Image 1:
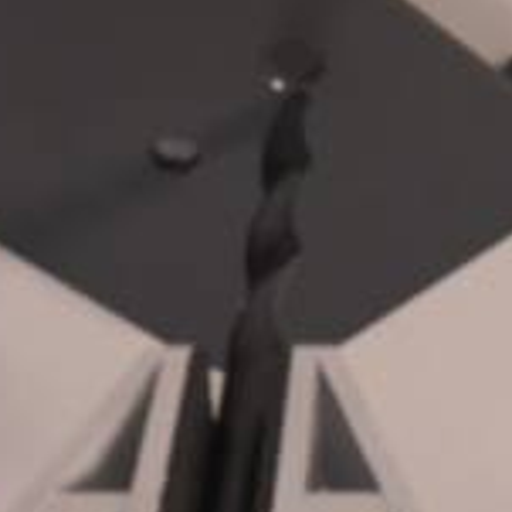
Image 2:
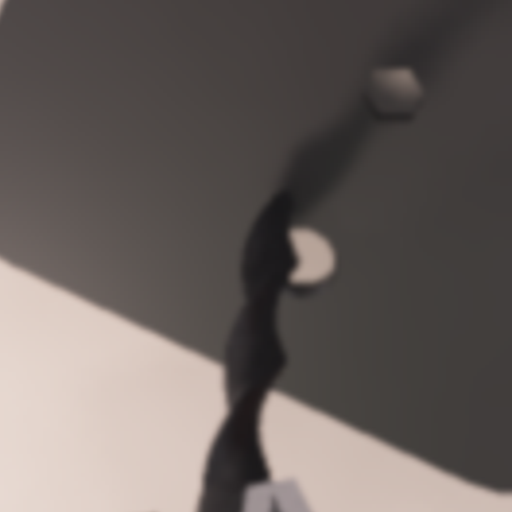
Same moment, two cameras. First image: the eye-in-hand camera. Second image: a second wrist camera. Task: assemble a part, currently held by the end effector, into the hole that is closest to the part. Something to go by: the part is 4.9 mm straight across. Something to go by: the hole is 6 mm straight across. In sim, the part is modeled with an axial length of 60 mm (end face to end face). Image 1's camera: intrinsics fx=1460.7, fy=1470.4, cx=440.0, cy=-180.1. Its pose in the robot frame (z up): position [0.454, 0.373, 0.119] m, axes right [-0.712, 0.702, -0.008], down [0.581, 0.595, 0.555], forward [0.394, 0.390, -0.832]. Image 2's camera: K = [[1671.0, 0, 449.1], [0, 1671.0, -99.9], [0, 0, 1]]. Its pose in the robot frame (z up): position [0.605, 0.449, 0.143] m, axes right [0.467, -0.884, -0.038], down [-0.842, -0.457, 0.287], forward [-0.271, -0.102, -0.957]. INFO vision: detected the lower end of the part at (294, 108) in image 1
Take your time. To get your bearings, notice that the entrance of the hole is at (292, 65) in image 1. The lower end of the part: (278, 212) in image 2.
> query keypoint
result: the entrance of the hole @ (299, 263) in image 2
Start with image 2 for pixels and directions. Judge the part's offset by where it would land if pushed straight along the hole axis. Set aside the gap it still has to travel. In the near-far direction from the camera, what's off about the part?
It's too near the camera.
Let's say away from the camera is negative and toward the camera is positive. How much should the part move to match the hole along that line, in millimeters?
-4.5 mm
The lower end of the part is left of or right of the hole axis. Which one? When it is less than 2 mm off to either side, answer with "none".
Left
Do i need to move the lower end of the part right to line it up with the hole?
Yes
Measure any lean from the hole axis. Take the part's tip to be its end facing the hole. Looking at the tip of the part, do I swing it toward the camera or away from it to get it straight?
Away
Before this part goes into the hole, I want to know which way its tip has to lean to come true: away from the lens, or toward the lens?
Away from the lens
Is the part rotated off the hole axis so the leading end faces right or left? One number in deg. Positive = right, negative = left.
-4.3
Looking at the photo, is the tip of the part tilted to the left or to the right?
To the left.
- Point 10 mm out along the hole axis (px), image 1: (282, 142)
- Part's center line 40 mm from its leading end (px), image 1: (244, 440)
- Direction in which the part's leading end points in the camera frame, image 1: [0.00, -0.42, 0.91]
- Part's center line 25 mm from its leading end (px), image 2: (246, 419)
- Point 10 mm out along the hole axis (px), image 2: (283, 324)
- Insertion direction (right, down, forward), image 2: [0.04, -0.29, 0.96]
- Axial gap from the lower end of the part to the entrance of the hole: 0.5 mm
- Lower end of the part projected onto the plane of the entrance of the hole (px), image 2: (279, 210)
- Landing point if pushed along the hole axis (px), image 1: (294, 105)
